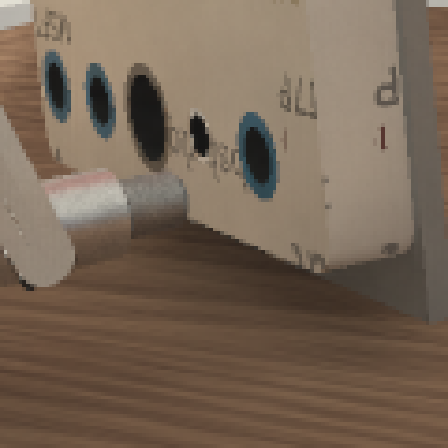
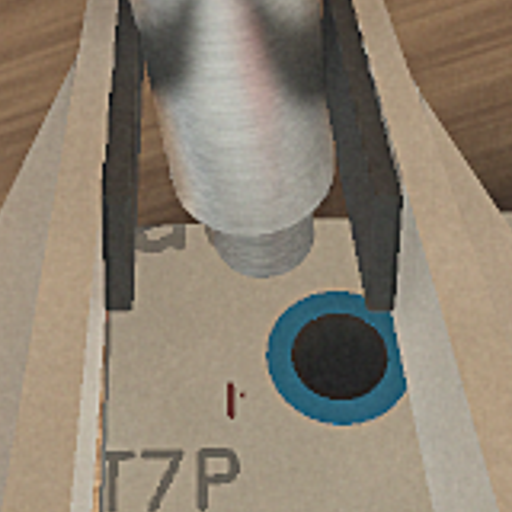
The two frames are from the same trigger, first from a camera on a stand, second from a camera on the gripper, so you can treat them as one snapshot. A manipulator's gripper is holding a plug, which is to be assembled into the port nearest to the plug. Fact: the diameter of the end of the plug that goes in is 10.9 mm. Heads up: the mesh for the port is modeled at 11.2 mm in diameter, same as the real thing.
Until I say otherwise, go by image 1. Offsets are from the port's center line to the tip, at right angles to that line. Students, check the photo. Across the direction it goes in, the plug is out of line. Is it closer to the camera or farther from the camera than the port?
Closer
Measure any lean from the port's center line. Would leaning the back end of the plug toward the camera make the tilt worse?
Yes
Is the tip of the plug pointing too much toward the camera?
No
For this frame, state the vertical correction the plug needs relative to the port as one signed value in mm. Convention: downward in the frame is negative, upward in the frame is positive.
+5 mm
